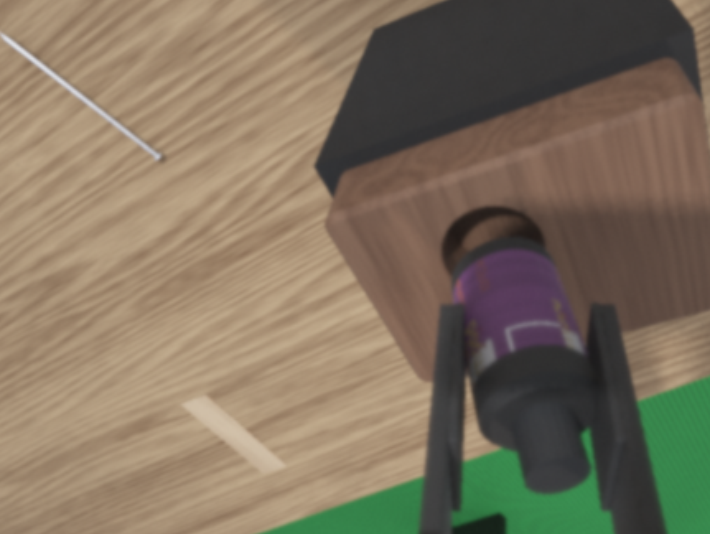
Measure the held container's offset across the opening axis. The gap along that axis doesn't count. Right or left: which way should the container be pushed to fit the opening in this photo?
It should be pushed to the left.
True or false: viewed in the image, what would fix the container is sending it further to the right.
False
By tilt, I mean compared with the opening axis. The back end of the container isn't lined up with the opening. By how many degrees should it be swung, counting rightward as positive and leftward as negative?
-9.6°
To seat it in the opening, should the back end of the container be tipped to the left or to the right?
left
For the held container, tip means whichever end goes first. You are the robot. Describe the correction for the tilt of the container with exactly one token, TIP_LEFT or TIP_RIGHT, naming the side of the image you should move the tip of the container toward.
TIP_RIGHT
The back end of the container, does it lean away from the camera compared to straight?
Yes
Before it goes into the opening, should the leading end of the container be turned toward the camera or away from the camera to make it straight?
away
